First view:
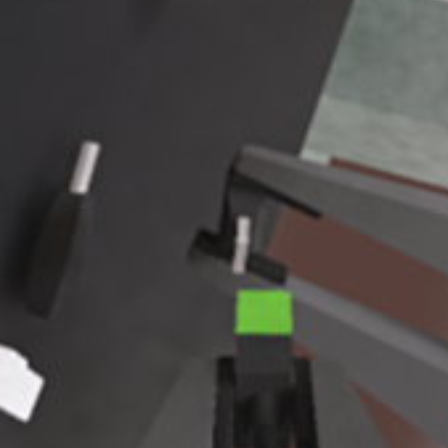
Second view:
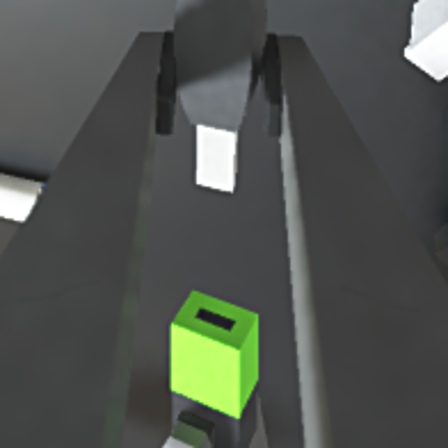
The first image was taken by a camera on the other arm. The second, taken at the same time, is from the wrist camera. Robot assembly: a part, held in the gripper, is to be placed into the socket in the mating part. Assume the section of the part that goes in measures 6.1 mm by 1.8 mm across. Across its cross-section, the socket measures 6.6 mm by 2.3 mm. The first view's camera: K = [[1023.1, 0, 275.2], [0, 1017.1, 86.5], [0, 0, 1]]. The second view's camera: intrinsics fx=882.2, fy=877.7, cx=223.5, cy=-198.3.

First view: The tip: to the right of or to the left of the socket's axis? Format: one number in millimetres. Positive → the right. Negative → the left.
-4
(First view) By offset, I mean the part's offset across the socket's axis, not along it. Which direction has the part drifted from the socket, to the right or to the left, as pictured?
It has drifted to the left.
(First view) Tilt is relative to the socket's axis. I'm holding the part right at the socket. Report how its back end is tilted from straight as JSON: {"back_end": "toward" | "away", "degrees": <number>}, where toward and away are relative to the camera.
{"back_end": "away", "degrees": 2}
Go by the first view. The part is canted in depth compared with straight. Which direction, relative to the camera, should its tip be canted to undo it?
Away from the camera
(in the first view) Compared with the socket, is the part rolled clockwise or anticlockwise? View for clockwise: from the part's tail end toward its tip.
anticlockwise
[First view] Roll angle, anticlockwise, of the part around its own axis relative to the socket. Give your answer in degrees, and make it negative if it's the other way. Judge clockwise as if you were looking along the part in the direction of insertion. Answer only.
+8
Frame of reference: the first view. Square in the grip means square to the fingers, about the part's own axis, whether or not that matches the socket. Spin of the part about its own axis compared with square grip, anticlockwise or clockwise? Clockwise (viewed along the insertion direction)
clockwise
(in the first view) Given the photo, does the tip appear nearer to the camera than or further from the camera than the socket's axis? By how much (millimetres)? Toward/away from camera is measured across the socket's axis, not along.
2 mm nearer
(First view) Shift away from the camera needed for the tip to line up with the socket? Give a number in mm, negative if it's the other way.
+2
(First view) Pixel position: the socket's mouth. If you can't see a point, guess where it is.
(263, 327)
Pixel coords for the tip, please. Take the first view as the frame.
(240, 257)
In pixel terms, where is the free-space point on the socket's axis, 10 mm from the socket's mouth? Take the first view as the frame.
(263, 298)
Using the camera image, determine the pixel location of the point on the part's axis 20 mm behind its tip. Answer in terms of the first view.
(242, 218)
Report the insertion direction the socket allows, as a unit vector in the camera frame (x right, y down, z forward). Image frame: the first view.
[0.01, 0.25, -0.97]
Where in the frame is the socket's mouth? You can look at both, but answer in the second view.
(215, 319)
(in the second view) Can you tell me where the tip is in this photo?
(216, 184)
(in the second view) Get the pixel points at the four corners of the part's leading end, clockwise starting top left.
(200, 176), (235, 185), (232, 192), (196, 183)
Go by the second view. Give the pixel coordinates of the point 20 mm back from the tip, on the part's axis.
(219, 76)
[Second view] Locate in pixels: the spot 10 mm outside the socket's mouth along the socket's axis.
(215, 268)
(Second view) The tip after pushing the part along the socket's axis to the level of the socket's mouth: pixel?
(216, 297)
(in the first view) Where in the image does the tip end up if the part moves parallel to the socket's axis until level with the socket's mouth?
(237, 316)
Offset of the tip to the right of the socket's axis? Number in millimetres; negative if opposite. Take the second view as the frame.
0
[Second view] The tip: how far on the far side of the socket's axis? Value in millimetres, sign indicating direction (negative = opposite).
+5
